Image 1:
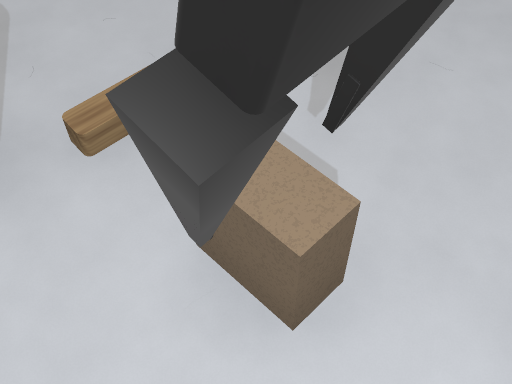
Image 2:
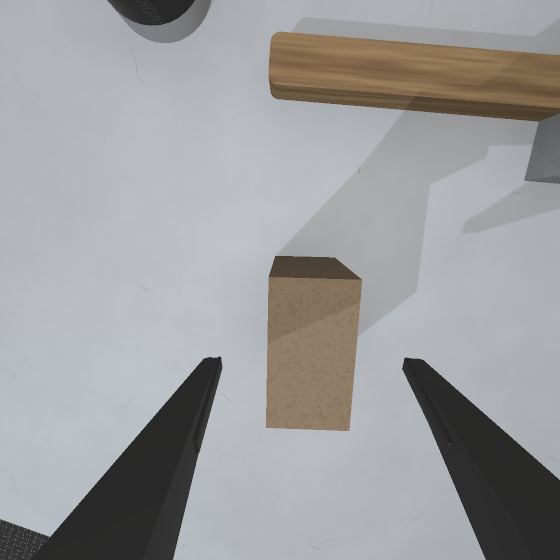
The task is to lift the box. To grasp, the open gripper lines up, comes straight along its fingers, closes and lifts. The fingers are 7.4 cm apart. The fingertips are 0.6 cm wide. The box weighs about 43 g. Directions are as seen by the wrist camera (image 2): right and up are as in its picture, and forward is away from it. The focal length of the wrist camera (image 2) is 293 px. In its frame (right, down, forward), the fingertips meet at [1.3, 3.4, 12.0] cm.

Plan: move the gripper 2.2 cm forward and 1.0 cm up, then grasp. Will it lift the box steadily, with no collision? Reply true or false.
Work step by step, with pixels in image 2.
Open fingertips: [231, 329] and [385, 330]
Their height above the table: 4.7 cm
Way in: clear.
The fingers overlap it by 2.2 cm from their tips.
Width at the pads: 3.6 cm
Once gripped, the pads press on it head-on.
Weight: about 43 g
Center of mass: [306, 328]
The pads can hold that.
Answer: true

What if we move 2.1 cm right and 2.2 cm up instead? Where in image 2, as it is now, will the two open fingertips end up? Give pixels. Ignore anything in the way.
[272, 309] and [454, 309]

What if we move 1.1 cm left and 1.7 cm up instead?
[195, 321] and [376, 321]

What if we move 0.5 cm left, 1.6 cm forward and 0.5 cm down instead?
[218, 363] and [378, 364]

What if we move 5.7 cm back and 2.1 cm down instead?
[170, 532] and [515, 539]
